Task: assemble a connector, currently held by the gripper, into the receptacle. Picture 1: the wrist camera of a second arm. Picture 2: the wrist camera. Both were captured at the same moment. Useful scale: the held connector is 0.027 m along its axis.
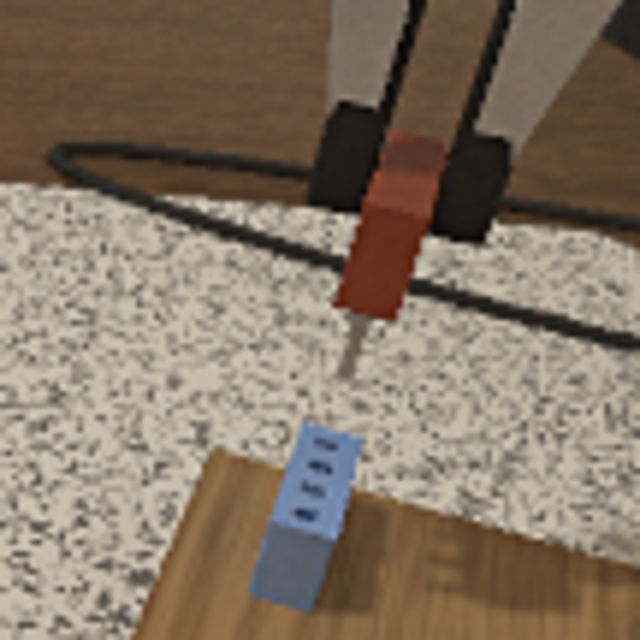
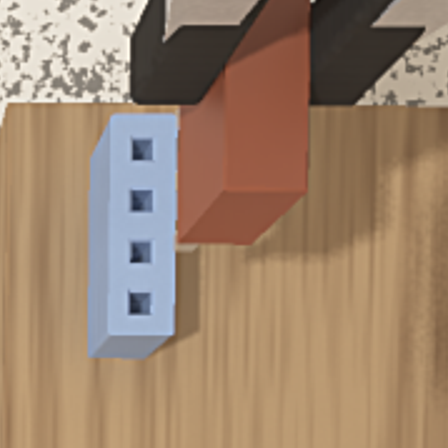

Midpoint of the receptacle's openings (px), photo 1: (318, 476)
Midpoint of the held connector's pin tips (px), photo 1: (354, 342)
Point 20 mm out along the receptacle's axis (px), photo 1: (355, 363)
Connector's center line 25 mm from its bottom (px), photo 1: (406, 181)
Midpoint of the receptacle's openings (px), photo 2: (142, 225)
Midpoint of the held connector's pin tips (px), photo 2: (184, 151)
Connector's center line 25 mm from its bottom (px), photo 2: (262, 40)
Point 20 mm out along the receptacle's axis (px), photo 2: (184, 166)
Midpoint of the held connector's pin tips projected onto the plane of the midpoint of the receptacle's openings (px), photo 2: (135, 221)
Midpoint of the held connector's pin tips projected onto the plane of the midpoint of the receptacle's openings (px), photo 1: (313, 473)

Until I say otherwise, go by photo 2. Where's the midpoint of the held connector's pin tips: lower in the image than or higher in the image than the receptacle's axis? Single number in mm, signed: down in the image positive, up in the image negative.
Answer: -0.6

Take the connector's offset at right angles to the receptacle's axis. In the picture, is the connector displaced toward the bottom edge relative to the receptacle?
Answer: No

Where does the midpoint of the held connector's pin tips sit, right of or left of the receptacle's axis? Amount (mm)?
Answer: Left, 1.0 mm

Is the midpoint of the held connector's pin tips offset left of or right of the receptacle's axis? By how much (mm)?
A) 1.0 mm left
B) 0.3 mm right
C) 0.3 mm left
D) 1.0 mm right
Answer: A

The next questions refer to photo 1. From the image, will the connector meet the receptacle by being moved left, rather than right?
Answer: No

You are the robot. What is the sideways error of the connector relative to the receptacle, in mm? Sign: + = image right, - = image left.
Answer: -1.0 mm

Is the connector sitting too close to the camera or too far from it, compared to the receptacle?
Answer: Too far

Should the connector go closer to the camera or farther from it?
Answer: Closer
